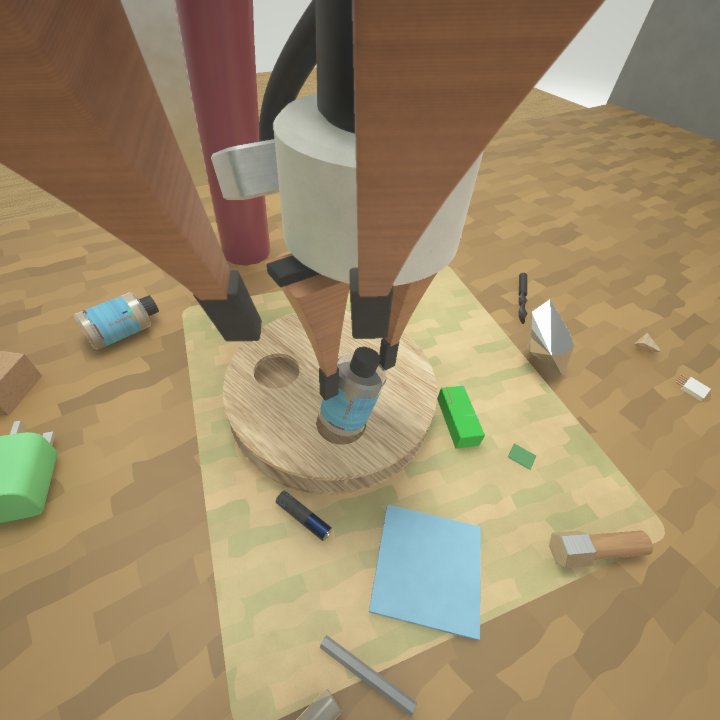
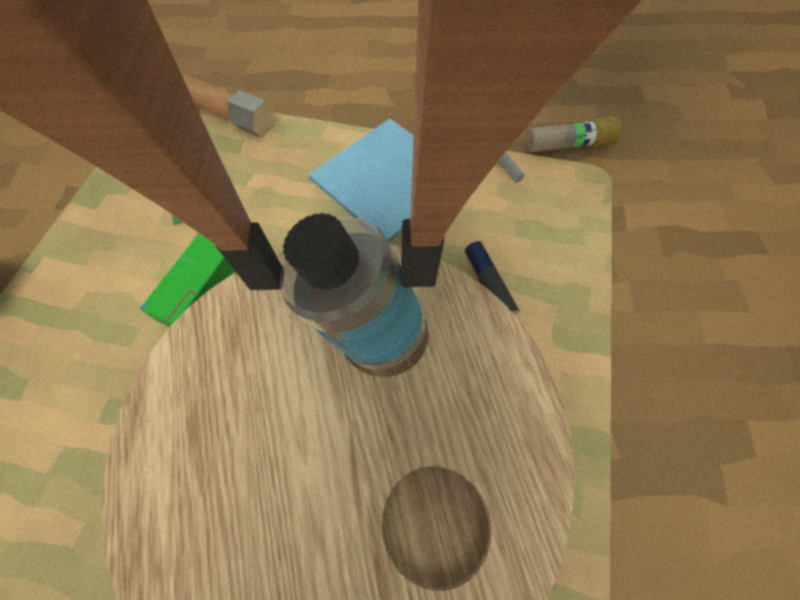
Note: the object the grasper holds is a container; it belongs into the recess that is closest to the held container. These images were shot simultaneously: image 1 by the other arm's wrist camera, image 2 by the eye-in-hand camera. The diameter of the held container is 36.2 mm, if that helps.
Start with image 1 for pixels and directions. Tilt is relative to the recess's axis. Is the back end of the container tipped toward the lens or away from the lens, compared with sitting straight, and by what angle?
Away from the lens, 8°
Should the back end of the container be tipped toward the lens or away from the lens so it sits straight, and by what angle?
Toward the lens, 8°
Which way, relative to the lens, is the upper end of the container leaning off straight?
Away from the lens
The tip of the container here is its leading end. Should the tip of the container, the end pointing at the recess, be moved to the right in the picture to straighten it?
Yes
